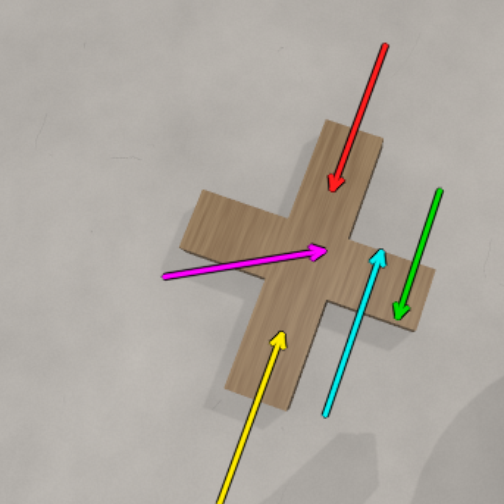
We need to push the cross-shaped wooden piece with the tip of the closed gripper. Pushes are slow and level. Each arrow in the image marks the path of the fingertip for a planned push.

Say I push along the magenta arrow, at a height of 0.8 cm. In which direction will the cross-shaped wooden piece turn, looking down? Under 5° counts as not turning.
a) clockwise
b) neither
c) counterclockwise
a
